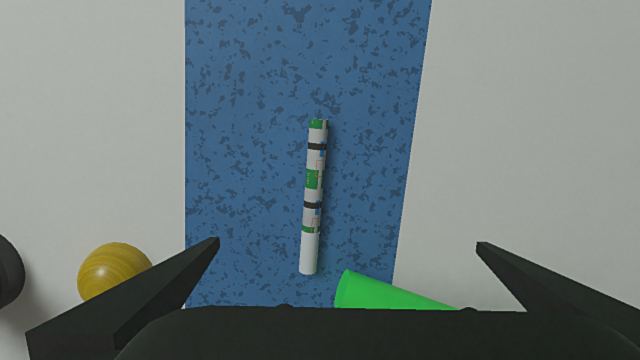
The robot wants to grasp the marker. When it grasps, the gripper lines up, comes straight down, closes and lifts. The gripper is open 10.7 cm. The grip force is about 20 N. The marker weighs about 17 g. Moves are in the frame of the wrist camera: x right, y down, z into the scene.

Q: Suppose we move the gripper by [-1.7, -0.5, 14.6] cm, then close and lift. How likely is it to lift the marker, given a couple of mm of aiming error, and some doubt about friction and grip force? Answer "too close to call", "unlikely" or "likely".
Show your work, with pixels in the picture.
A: Open fingertips: [251, 204] and [375, 206]
Their height above the table: 1.9 cm
Way in: clear.
Between the pads: nothing. They close 0.3 cm short of it.
Answer: unlikely

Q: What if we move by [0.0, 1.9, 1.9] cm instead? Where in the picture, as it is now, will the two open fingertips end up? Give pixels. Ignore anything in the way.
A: [231, 274] and [456, 278]

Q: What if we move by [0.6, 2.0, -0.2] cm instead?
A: [233, 291] and [492, 296]

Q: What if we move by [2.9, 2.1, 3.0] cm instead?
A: [295, 271] and [505, 275]

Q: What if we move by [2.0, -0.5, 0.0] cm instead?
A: [266, 230] and [523, 235]
